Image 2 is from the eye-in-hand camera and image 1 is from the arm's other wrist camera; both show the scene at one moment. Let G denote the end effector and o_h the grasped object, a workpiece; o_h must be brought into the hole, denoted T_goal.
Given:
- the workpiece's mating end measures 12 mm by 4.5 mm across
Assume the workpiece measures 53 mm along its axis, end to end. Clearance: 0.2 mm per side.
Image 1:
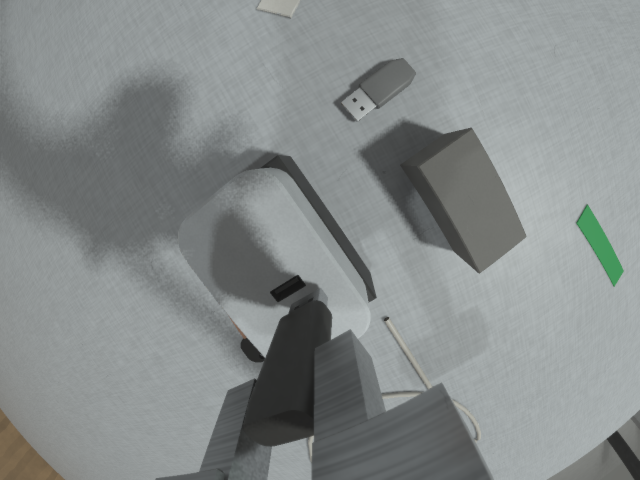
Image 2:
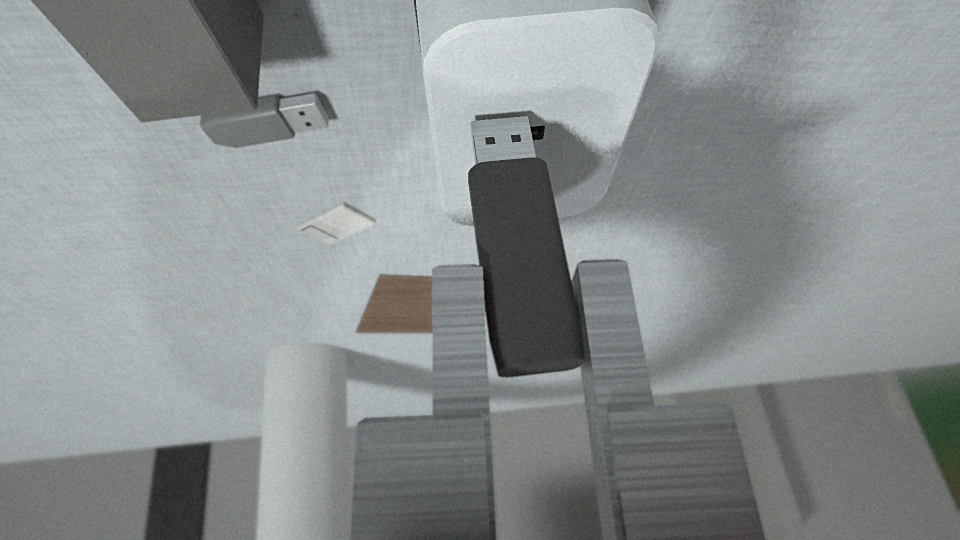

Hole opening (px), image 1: (287, 288)
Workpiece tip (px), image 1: (309, 300)
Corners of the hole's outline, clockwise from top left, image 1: (269, 292), (298, 274), (306, 285), (277, 302)
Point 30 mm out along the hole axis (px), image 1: (267, 339)
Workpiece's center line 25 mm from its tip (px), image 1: (299, 345)
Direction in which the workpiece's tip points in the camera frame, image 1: [0.08, -0.25, 0.96]
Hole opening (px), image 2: (516, 135)
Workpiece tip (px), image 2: (498, 124)
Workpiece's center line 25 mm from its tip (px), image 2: (516, 227)
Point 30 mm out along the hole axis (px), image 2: (538, 254)
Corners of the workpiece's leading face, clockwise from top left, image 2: (470, 120), (528, 115), (526, 129), (470, 134)
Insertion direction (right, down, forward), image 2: [-0.12, -0.90, 0.42]
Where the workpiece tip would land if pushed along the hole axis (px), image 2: (497, 116)
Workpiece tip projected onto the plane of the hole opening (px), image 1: (310, 297)
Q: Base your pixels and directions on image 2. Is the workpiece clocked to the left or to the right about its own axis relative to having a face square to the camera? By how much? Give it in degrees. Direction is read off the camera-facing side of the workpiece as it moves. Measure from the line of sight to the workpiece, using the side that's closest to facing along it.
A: 9° right
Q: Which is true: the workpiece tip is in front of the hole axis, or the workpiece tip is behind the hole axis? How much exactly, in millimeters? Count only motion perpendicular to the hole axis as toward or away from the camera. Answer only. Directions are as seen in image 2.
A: 7.4 mm in front
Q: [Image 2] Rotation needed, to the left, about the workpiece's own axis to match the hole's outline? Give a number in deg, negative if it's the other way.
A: 1
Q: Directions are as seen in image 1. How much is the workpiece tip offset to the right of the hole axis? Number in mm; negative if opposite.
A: 8.2
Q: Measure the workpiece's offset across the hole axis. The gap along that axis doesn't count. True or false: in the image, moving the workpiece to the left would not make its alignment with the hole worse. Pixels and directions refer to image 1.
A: True
